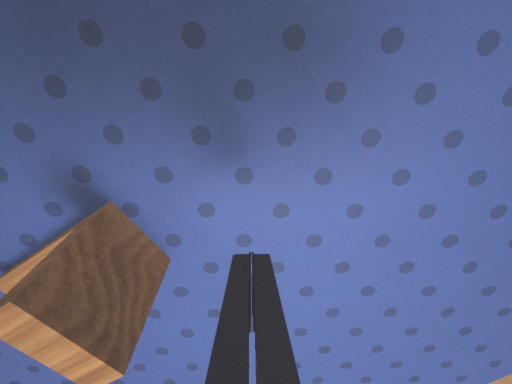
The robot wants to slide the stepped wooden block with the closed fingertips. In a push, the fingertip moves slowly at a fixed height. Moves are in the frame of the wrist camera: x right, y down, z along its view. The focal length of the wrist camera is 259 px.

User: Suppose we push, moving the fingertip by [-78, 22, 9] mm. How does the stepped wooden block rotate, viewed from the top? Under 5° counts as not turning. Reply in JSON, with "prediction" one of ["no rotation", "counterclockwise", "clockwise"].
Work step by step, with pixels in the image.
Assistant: The push goes from [251, 262] to [45, 314].
In the image, it goes mostly left.
The center of mass is at [89, 280]. Projected to the push's height, it's at [47, 337].
The push's line passes above the center of mass.
Pushing left, above the center of mass, turns it counterclockwise.
Answer: {"prediction": "counterclockwise"}

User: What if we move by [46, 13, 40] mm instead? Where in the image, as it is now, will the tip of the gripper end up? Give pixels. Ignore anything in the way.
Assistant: [346, 265]

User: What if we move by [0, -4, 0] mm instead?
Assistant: [251, 250]

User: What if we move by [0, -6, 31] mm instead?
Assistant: [252, 232]
